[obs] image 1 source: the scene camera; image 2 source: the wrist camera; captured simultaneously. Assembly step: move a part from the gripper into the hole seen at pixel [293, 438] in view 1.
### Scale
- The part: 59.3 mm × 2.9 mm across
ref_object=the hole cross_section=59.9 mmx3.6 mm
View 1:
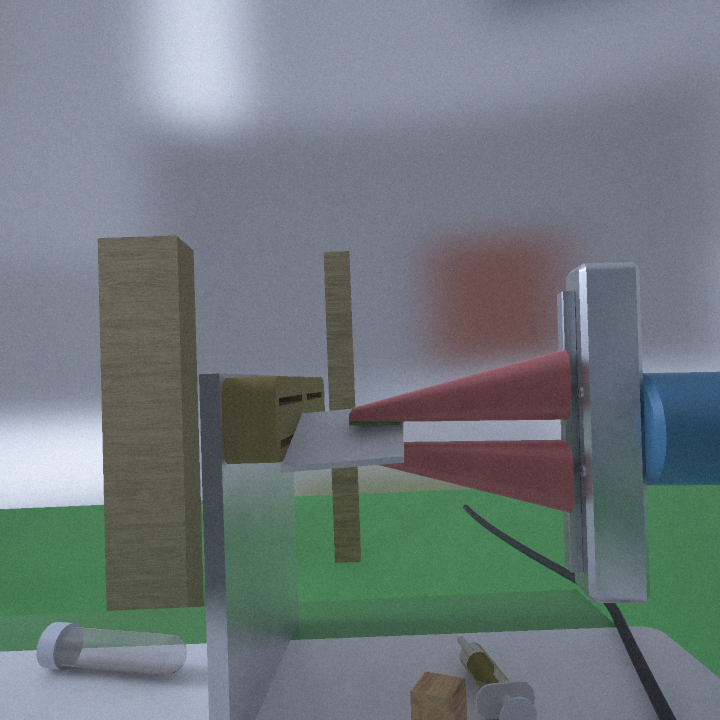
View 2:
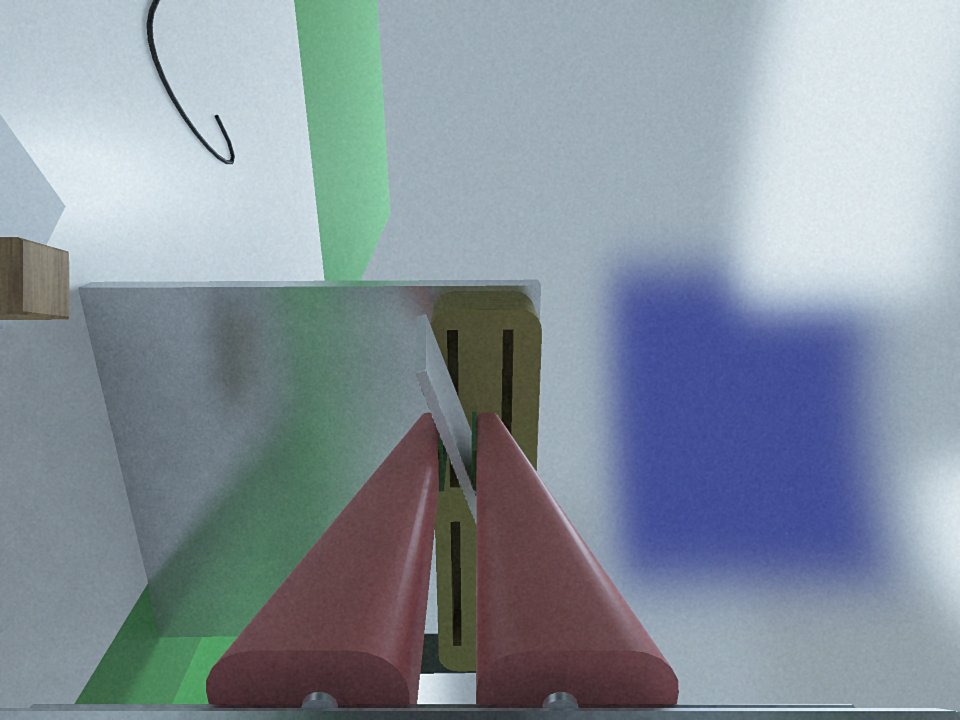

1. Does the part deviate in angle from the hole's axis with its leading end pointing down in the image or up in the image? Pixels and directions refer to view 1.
Down

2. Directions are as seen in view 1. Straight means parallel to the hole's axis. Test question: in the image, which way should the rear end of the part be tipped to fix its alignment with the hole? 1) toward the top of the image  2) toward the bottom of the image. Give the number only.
2

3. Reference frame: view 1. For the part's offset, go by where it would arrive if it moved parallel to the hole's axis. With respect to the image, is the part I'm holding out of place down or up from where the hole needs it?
down

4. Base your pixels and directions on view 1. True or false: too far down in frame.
True

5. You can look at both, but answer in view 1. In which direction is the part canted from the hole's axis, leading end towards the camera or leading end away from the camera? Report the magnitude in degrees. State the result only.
Away, 2 deg

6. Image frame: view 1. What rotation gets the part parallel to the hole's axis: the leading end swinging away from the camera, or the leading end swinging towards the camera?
Towards

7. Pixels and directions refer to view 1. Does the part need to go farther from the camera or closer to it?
Farther from the camera, by 7.2 mm.

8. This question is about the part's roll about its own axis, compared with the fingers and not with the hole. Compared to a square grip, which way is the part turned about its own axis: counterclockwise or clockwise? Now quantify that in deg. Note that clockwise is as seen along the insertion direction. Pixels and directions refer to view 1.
Counterclockwise, 19 deg

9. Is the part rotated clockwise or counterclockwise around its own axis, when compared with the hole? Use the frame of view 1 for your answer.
Counterclockwise

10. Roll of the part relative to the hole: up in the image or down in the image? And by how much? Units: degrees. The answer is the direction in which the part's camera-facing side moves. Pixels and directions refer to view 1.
Down, 19 deg
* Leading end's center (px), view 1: (292, 440)
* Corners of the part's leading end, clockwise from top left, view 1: (301, 413), (302, 418), (281, 472), (280, 466)
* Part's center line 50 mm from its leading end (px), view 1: (400, 430)
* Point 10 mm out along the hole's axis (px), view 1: (313, 437)
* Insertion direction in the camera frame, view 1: [-1.00, 0.04, 0.07]
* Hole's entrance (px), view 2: (453, 412)
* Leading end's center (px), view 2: (452, 394)
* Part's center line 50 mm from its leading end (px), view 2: (460, 468)
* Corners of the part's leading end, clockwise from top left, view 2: (417, 316), (426, 313), (484, 465), (476, 468)
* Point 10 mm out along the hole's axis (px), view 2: (453, 425)
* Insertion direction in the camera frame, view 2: [-0.02, -0.36, 0.93]
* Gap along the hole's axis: 1.2 mm
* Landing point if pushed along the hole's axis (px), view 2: (452, 393)
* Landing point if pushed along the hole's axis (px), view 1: (290, 440)

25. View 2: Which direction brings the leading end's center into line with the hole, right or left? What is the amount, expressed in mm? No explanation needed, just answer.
Right, 0.6 mm

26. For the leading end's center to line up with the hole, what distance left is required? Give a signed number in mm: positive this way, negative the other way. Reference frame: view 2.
-0.6
